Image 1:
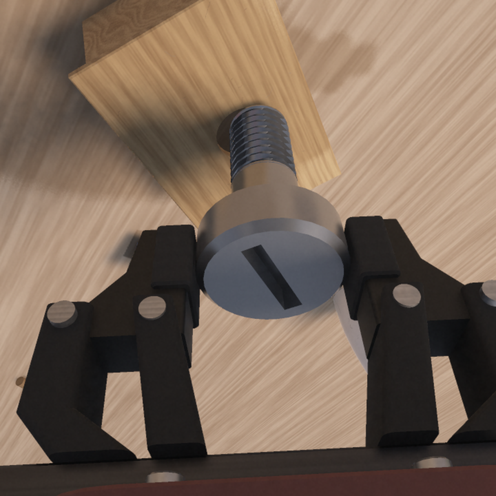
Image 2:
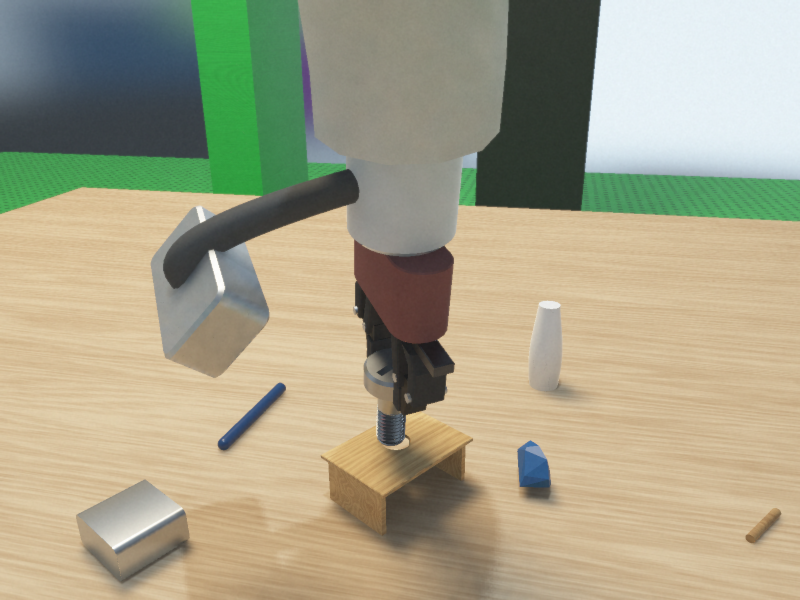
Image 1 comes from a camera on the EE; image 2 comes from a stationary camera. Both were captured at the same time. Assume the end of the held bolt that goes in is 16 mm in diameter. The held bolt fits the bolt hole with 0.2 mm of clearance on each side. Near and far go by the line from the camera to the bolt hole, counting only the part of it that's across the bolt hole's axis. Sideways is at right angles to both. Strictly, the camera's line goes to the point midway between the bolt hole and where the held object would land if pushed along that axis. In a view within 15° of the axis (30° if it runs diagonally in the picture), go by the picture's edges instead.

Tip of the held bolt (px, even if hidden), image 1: [258, 129]
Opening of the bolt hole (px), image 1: [246, 133]
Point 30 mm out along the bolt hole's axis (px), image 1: [279, 210]
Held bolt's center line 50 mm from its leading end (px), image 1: [273, 276]
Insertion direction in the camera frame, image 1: [-0.26, -0.74, 0.63]
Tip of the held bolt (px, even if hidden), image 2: [390, 436]
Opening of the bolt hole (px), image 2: [396, 441]
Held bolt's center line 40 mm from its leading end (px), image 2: [392, 381]
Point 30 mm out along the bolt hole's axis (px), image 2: [395, 393]
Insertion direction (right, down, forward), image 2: [0.01, 0.93, 0.38]
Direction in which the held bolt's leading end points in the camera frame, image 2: [-0.04, 0.82, 0.56]
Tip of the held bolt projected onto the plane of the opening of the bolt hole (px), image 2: [390, 439]
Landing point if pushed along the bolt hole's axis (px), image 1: [256, 125]
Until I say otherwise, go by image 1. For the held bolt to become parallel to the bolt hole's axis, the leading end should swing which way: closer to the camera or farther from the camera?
Closer
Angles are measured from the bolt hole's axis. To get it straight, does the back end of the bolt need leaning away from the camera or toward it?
Away from the camera
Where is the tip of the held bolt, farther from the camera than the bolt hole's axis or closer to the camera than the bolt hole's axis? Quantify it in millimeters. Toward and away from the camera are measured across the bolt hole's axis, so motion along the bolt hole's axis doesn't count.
Closer, 0.9 mm
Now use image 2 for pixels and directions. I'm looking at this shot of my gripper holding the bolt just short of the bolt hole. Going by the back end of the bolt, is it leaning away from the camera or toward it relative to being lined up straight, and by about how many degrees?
Toward the camera, 12.3°
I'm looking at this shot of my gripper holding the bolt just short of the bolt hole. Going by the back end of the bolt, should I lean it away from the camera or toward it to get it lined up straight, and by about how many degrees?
Away from the camera, 12.3°
